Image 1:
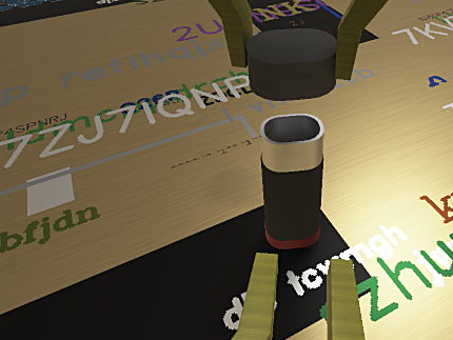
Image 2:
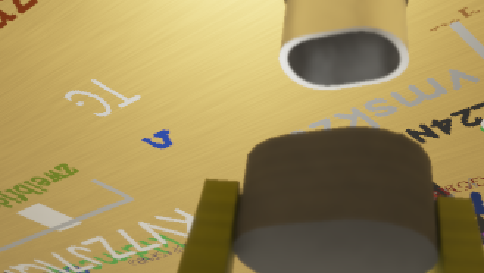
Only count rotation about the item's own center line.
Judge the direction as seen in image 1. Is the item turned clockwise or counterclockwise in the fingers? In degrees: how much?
Counterclockwise, 21 degrees

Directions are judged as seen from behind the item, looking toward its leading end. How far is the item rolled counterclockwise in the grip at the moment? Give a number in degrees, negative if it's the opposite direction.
21

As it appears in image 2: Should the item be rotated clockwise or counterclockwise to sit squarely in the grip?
Clockwise

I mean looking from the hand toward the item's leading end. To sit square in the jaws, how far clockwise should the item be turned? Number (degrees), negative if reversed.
21
